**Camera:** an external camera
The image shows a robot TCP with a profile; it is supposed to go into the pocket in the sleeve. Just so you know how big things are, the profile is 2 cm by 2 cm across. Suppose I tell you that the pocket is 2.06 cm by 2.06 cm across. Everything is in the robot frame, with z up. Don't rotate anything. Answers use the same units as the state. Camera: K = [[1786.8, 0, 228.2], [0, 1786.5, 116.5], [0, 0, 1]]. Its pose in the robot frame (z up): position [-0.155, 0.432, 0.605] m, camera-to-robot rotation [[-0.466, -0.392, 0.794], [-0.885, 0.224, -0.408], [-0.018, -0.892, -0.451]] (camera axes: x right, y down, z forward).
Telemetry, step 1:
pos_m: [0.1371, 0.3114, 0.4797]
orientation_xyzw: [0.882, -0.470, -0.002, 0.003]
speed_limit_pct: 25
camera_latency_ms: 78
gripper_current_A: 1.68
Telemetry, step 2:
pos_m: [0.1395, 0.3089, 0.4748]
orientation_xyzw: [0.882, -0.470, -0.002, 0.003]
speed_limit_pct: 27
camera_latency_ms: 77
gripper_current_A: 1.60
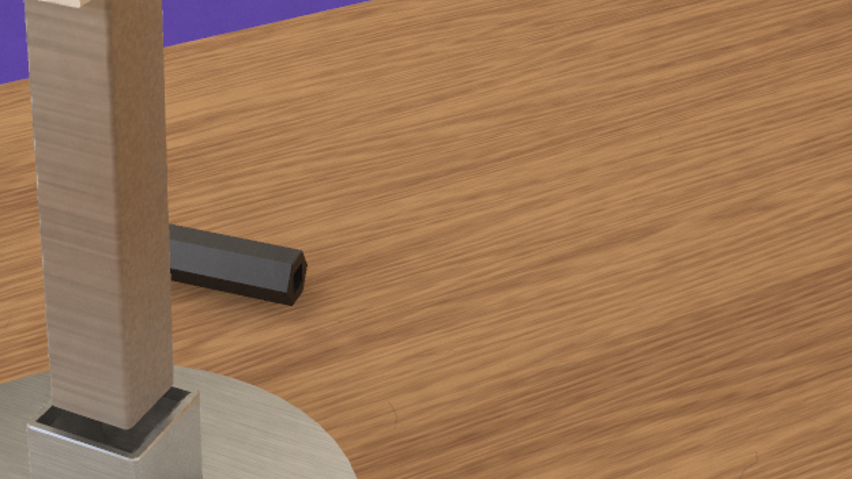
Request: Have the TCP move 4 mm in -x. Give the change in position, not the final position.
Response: [-0.0040, 0.0000, 0.0000]
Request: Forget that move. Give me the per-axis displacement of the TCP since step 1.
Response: [0.0024, -0.0025, -0.0049]
